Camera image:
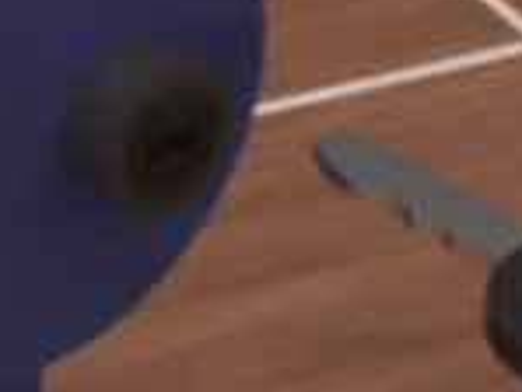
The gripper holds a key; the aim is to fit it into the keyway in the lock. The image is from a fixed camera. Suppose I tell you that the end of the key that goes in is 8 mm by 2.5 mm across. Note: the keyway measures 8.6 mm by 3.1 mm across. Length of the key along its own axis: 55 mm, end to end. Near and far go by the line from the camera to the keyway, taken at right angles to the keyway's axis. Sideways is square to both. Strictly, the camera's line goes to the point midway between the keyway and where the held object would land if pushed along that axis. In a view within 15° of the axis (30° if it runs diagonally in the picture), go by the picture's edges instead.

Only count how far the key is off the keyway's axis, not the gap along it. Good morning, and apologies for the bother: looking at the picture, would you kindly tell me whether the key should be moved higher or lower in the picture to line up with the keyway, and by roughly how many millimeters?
Lower, by 8 mm
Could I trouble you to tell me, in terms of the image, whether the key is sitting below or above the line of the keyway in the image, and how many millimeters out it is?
Above, 8 mm
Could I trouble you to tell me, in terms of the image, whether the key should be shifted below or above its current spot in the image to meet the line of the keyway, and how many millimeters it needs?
Below, 8 mm
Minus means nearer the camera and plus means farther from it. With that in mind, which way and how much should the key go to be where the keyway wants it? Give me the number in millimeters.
-10 mm
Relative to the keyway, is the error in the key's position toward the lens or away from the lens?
Away from the lens
